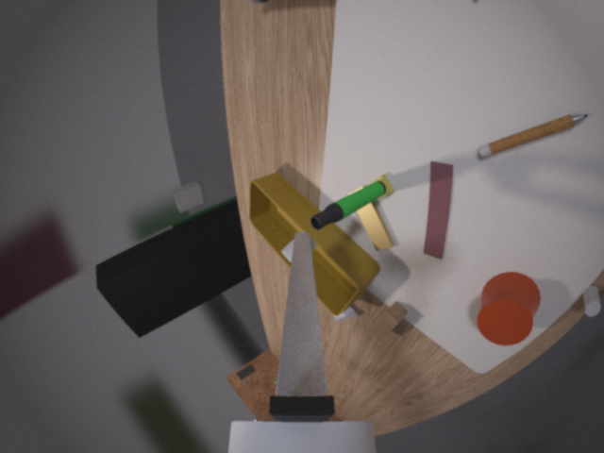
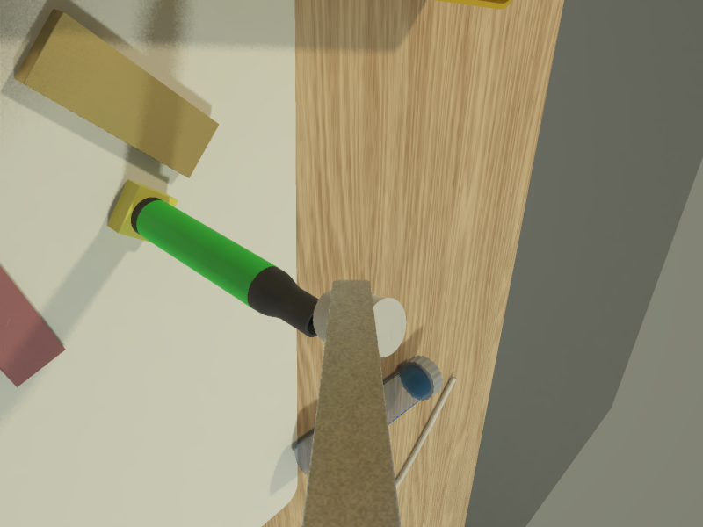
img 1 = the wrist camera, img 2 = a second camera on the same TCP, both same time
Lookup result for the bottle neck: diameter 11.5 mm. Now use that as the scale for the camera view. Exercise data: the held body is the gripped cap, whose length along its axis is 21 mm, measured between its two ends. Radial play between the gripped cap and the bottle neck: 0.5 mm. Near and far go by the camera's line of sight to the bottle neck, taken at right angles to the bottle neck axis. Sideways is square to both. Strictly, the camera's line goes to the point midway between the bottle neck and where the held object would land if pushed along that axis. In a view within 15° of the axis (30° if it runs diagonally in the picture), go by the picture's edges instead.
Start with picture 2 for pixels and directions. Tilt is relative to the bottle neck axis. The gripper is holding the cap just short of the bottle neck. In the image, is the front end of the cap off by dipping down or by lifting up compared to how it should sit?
down
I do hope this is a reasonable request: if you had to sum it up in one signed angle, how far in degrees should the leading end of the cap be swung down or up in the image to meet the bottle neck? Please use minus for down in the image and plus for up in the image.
+12°
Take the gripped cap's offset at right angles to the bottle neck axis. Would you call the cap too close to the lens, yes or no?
Yes
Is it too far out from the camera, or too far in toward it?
Too far in toward the camera, 8.7 mm.
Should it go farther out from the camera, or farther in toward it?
Farther out from the camera, 8.7 mm.
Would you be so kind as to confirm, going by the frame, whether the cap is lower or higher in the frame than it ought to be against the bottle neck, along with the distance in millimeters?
Higher, 3.6 mm
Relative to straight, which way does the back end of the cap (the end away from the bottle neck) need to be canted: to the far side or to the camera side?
Far side
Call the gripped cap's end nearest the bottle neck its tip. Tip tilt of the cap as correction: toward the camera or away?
As correction, the tip should be tilted 17° toward the camera.
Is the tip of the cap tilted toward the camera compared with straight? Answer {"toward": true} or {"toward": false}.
{"toward": false}
